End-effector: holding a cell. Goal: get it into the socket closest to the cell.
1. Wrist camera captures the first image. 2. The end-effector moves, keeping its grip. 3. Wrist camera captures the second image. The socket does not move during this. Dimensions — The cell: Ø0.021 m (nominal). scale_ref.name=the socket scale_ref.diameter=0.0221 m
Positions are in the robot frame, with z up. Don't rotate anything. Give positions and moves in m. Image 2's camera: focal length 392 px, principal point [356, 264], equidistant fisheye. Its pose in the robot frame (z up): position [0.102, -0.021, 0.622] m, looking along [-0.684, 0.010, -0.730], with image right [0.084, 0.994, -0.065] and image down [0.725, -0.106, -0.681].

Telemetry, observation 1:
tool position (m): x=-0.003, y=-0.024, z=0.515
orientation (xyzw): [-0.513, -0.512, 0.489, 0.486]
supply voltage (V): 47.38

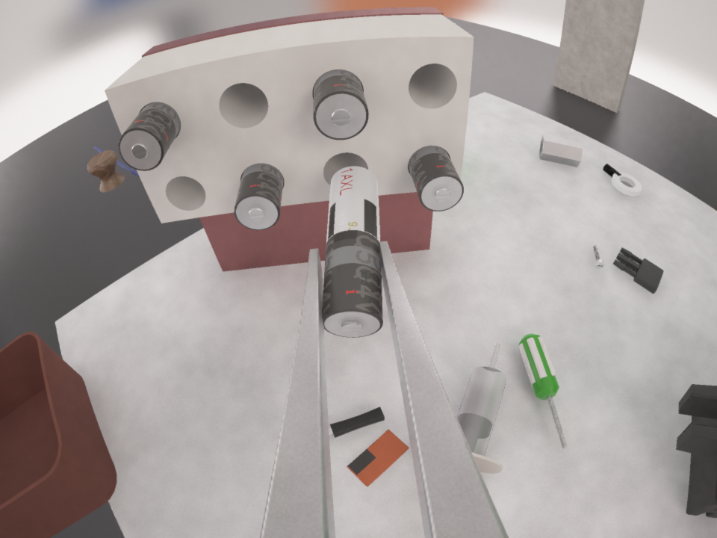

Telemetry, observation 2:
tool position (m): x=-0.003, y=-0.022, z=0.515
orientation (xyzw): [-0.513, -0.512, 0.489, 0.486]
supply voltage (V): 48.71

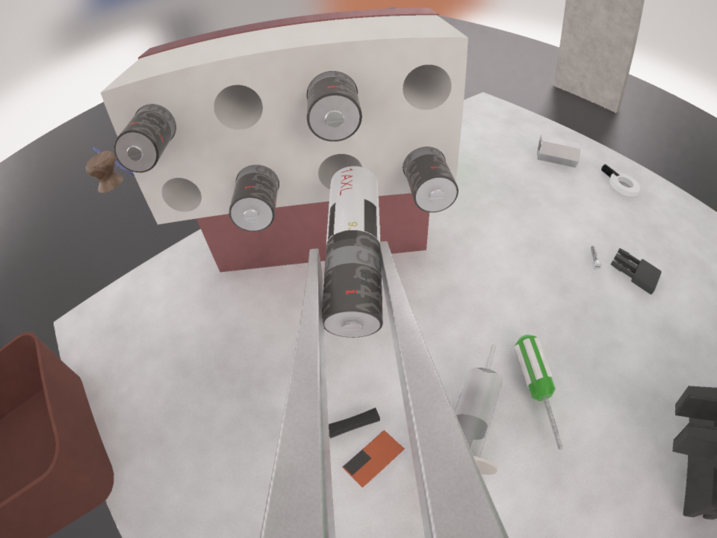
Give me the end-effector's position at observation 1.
x=-0.003, y=-0.024, z=0.515
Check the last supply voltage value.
48.71 V
